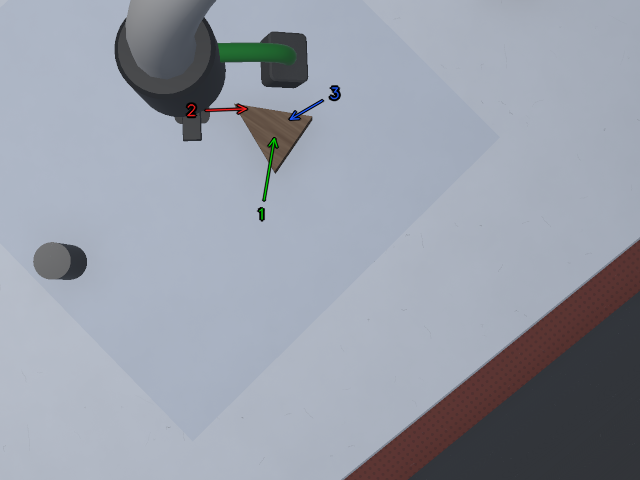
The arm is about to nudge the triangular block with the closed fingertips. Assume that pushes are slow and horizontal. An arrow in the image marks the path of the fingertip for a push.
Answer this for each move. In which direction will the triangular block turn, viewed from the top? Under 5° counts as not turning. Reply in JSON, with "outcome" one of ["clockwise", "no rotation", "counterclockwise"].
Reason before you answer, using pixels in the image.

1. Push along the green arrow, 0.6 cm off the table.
Center of mass: (273, 132)
Path: (264, 200) to (274, 138)
Looking along the push, its line passes 0.1 cm right of the center of mass.
The fingertip meets that side 50° from head-on, so it slides along it, and the force ends up right of the center of mass.
That turns it counterclockwise.
Answer: {"outcome": "counterclockwise"}
